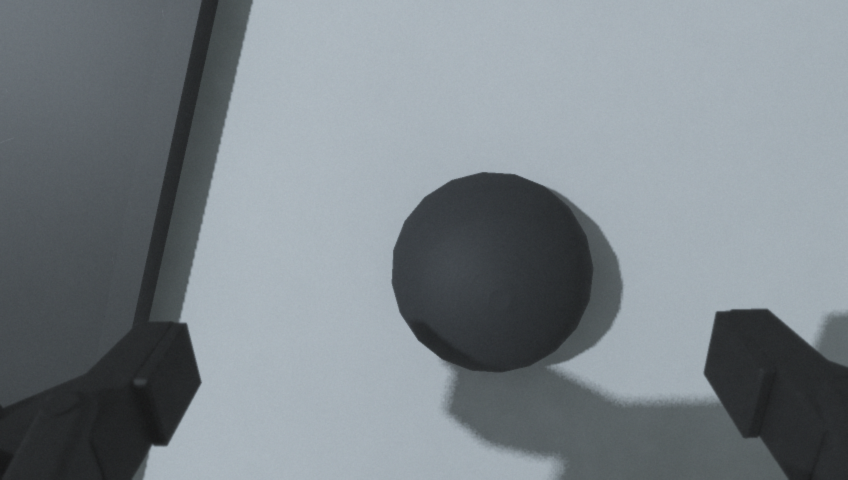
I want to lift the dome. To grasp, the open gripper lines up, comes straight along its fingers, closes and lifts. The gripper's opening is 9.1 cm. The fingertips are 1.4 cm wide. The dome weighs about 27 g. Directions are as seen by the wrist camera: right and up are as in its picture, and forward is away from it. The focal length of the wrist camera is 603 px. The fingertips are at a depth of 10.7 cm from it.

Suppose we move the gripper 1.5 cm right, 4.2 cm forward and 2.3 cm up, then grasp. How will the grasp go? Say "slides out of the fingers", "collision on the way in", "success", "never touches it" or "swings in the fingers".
slides out of the fingers
